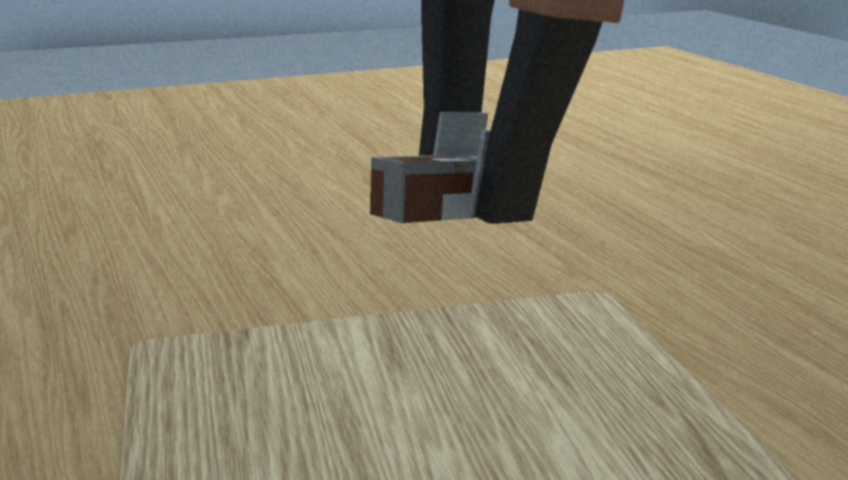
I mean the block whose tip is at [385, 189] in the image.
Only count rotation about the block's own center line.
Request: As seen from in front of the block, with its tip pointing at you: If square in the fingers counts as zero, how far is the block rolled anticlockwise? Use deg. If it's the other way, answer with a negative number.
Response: +11
